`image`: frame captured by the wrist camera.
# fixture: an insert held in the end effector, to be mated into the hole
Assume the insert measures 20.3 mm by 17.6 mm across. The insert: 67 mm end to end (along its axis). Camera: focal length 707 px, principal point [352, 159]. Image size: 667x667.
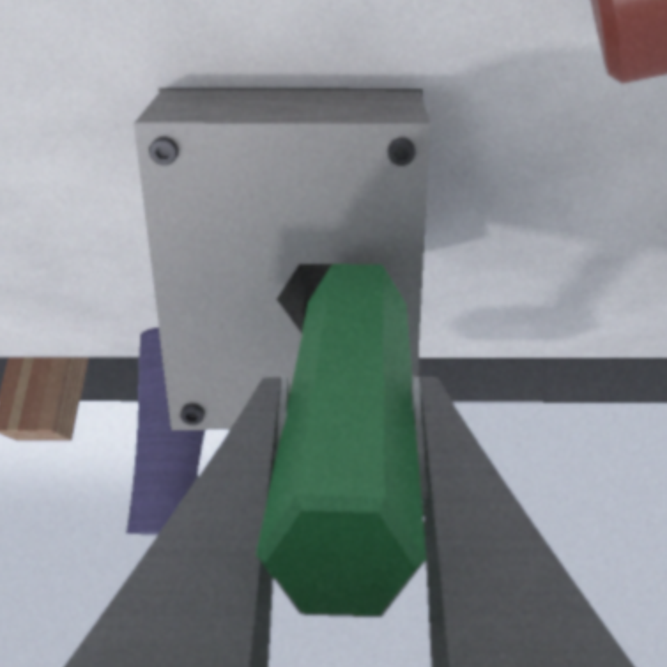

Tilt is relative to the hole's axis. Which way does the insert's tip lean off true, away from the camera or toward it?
Away
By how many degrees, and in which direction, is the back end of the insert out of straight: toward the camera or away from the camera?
7°, toward the camera
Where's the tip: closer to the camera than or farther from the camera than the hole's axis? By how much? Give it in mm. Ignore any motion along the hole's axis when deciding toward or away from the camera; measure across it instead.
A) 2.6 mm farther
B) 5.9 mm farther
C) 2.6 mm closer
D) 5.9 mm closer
C
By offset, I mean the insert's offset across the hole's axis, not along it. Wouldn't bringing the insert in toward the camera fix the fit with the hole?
No
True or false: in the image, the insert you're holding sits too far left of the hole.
False
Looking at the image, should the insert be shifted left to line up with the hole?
Yes
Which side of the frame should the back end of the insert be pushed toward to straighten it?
Right
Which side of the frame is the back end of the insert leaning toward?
Left
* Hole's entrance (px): [324, 299]
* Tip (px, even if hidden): [357, 300]
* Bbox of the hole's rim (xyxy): [278, 263, 369, 333]
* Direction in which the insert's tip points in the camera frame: [0.04, -0.27, 0.96]
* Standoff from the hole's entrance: 4.0 mm
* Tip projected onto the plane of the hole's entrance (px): [357, 290]
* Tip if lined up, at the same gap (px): [323, 310]
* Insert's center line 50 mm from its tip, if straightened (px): [360, 500]
